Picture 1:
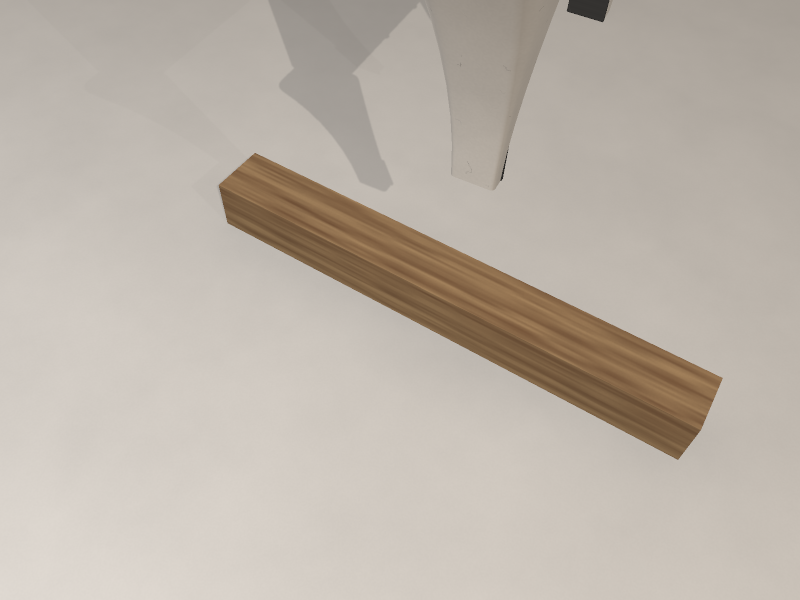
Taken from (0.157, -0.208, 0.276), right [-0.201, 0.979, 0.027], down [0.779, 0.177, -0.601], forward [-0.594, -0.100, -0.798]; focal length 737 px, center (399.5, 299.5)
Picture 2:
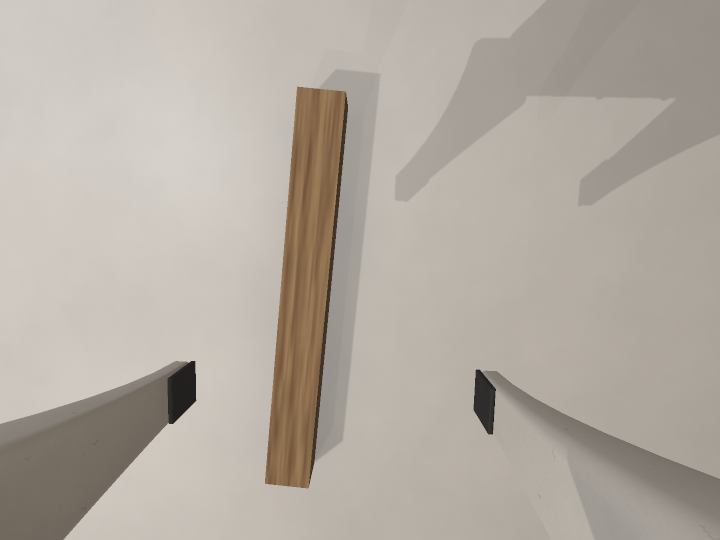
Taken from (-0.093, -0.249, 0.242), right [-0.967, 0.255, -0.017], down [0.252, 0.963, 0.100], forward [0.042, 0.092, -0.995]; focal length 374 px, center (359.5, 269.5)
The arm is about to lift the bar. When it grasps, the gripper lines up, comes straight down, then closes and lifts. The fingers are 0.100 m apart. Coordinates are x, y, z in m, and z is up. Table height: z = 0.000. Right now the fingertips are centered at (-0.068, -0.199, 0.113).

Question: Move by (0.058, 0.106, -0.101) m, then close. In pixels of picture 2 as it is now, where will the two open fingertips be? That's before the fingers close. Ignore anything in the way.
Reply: (230, 491) and (381, 497)

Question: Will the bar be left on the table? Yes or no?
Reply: Yes
